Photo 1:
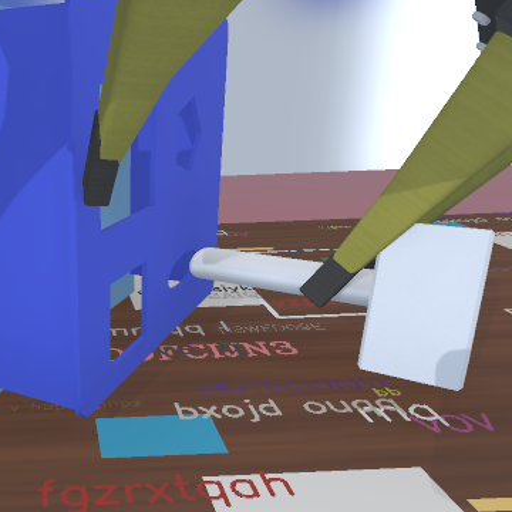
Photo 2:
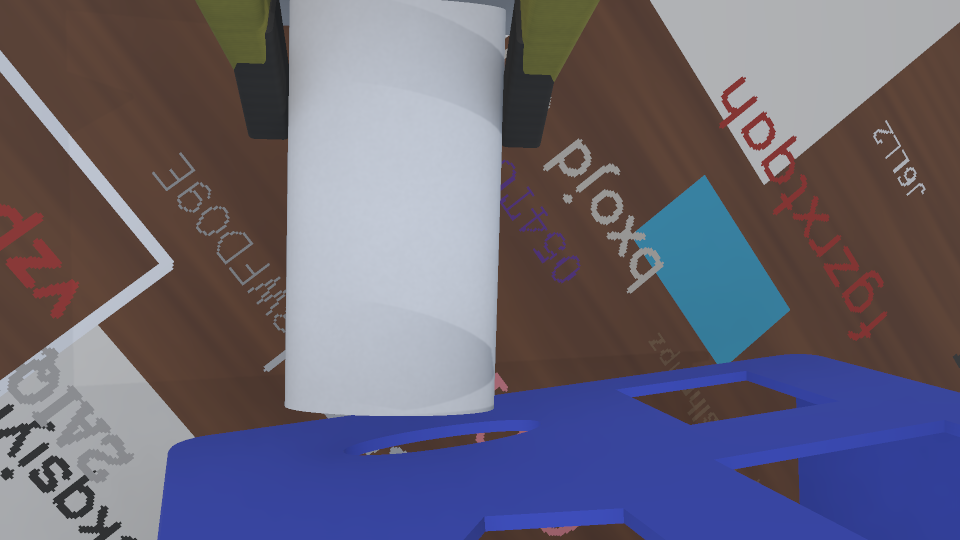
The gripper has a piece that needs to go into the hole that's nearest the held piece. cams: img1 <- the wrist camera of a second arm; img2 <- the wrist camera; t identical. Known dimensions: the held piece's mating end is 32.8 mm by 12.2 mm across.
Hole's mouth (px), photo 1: (183, 268)
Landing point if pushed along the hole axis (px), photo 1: (191, 260)
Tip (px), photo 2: (390, 406)
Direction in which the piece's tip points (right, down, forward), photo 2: [-0.03, 1.00, 0.08]
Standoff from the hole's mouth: 6.3 mm
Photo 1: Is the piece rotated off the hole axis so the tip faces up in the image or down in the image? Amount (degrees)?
Up, 1°
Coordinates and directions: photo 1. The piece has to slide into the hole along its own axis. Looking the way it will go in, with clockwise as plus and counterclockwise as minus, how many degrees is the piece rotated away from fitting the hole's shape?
+12°
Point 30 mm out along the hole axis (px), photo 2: (431, 252)
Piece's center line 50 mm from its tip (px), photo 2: (397, 85)
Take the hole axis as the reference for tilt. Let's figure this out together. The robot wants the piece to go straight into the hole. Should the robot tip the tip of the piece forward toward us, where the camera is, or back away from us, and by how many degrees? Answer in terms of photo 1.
Forward toward us, 6 degrees.
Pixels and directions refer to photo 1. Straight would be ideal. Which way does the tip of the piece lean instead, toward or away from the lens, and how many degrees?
Away from the lens, 6°
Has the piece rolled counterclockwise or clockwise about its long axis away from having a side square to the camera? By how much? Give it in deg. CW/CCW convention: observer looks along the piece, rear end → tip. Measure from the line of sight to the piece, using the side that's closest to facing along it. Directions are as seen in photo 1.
Counterclockwise, 6°
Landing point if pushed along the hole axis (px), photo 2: (393, 446)
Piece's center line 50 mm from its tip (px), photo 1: (342, 283)
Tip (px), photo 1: (206, 262)
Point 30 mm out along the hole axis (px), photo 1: (262, 279)
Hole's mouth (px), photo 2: (444, 436)
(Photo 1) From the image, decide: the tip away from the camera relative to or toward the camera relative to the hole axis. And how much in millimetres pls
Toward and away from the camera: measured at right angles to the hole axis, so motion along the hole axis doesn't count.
Away, 7.9 mm
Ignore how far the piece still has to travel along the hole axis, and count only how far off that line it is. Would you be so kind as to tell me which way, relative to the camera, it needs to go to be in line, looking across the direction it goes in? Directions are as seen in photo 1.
Toward the camera
